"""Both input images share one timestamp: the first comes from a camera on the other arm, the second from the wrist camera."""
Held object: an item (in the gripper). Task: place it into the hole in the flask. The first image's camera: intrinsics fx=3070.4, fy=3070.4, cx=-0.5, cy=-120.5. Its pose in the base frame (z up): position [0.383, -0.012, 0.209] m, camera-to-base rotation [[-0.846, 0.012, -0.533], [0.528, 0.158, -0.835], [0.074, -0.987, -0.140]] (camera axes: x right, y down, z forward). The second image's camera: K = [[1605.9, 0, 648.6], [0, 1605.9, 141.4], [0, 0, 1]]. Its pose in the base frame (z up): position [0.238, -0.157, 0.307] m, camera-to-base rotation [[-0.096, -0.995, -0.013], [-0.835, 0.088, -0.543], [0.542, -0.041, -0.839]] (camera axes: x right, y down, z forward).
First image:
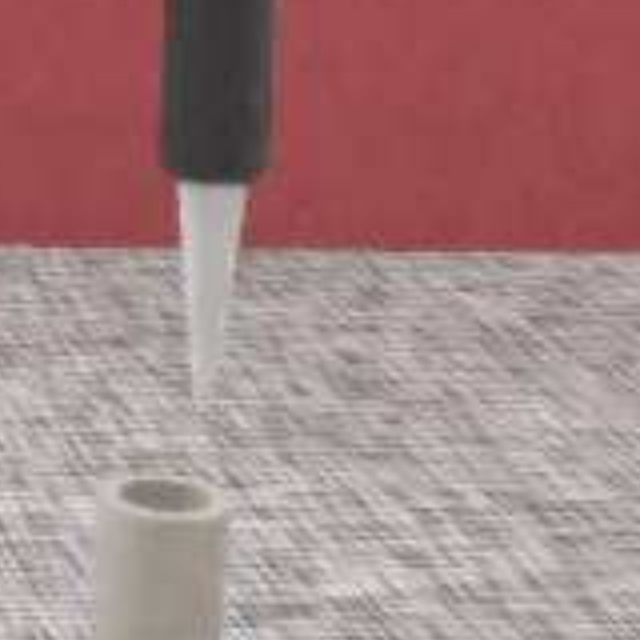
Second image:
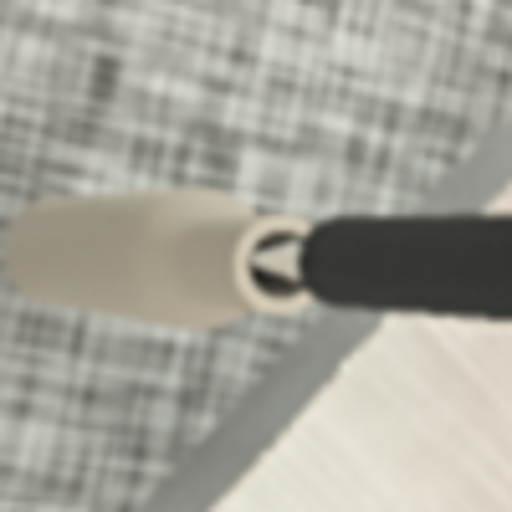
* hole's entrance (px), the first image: [165, 496]
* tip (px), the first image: [202, 410]
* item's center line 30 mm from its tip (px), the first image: [217, 68]
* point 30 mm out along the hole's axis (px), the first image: [192, 169]
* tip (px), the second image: [256, 259]
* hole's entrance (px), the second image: [282, 264]
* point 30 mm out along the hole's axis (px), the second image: [380, 271]
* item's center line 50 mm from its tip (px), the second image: [482, 266]
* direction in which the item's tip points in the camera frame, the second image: [-0.60, 0.04, 0.80]
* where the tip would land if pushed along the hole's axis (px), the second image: [227, 257]
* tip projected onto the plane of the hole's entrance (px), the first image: [193, 523]
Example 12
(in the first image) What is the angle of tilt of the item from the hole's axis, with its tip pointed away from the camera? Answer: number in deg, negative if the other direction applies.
-3.6
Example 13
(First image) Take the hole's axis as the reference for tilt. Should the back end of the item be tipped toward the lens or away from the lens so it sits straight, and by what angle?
Toward the lens, 3.6°
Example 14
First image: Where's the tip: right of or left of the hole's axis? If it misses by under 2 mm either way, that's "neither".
right
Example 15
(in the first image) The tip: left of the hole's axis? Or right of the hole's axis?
right
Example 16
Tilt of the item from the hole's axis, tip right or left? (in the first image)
right
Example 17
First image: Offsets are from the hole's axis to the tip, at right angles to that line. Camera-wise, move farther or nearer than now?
Farther
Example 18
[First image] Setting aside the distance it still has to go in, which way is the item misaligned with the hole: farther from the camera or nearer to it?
Nearer
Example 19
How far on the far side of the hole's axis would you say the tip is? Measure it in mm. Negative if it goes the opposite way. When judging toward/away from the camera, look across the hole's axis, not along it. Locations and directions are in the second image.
-7
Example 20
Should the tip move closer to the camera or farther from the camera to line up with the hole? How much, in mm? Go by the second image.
farther, 7 mm
